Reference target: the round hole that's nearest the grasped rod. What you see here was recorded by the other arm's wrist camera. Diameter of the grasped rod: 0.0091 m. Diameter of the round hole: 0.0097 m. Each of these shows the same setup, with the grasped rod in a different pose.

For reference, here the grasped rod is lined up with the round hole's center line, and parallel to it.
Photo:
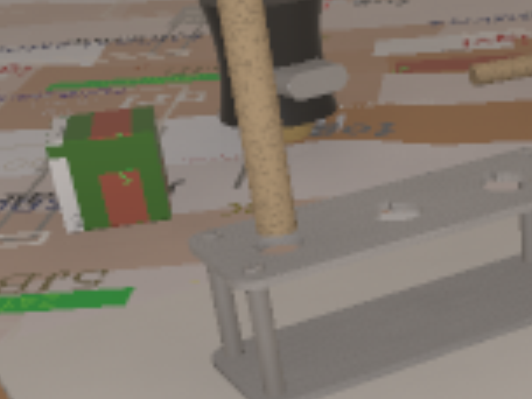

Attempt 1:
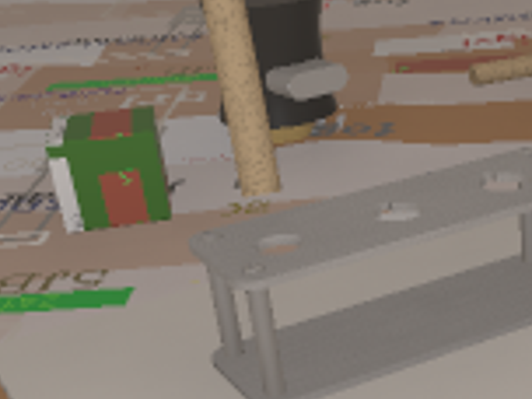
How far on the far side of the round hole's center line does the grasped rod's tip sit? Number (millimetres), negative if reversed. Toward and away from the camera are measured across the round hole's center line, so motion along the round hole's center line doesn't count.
10.5
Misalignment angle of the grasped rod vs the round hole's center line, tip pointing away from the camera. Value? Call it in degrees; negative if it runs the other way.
-19
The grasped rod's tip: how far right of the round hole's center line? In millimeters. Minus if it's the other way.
-2.0

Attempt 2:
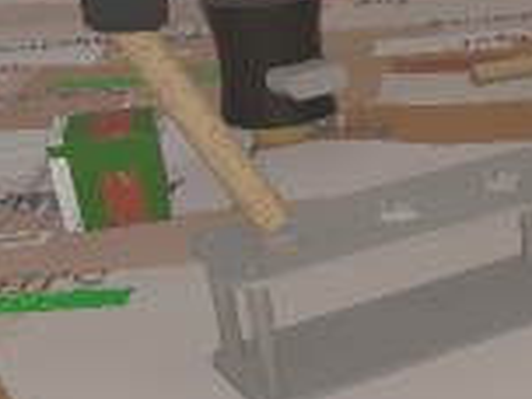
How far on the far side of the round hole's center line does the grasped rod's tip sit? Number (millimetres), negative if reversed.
1.5
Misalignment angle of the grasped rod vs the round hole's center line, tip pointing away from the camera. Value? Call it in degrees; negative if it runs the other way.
-20
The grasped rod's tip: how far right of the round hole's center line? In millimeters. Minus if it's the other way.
0.3

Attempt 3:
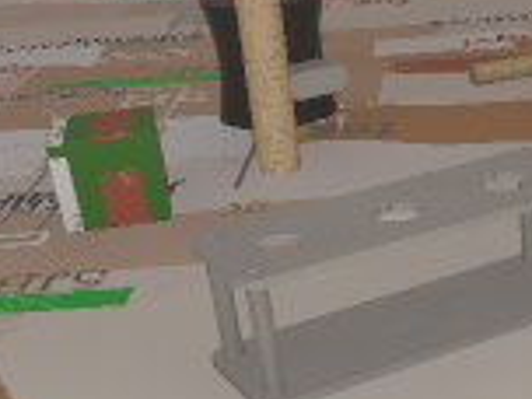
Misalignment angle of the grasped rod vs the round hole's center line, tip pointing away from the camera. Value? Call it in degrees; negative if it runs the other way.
-5
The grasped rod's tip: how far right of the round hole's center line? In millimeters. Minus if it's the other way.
2.8

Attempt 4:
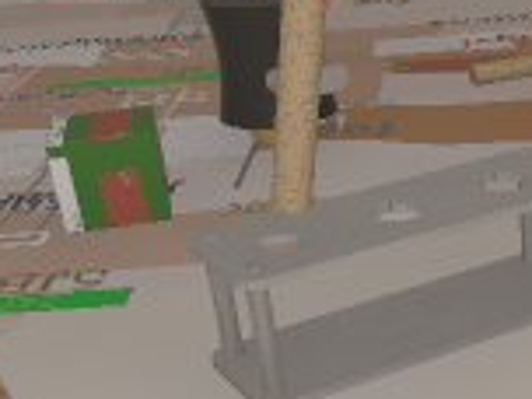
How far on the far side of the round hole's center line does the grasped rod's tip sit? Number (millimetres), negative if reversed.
1.0
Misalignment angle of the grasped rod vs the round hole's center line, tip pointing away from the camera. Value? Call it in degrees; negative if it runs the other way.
-1
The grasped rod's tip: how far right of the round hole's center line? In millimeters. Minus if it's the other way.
4.0
